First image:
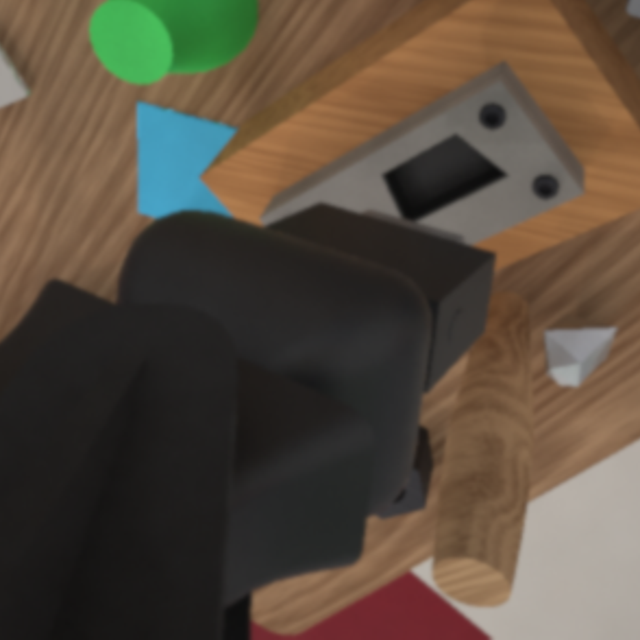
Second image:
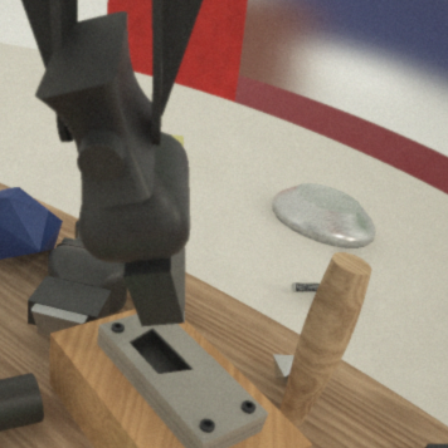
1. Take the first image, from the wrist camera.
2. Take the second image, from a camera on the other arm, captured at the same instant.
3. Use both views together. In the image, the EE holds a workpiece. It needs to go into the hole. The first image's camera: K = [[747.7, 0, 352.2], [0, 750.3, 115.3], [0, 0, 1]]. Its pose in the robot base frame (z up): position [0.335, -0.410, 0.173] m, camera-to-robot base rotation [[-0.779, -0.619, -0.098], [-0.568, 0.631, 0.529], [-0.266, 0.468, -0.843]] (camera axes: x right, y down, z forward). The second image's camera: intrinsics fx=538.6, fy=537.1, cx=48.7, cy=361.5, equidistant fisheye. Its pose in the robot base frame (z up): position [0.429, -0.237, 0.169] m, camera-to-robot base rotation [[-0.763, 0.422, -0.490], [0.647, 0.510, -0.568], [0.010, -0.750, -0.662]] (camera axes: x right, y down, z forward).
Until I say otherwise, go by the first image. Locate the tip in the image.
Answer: x=413, y=253
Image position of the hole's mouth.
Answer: x=436, y=178
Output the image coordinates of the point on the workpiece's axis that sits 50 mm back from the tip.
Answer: x=246, y=365
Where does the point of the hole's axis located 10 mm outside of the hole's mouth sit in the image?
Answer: x=428, y=205
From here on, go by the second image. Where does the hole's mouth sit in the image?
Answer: x=158, y=352
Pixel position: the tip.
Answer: x=168, y=297
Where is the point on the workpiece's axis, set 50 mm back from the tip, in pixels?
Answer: x=133, y=183
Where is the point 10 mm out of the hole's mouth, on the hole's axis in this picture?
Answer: x=161, y=331
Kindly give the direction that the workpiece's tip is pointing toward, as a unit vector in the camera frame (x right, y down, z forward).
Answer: [0.35, 0.57, 0.75]
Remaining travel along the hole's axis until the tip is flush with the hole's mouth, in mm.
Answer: 25.5 mm
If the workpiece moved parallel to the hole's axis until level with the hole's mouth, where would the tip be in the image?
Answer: x=158, y=352
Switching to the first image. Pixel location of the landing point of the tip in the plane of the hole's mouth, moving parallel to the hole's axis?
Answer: x=436, y=179
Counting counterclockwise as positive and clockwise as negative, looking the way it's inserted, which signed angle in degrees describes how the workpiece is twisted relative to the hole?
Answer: -38°
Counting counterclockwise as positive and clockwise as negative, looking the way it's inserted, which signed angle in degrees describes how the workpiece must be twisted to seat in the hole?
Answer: 38°
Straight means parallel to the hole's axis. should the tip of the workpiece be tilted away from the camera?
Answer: no
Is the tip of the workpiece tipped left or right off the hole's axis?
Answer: Right
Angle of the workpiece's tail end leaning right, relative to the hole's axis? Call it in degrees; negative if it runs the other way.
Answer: -19
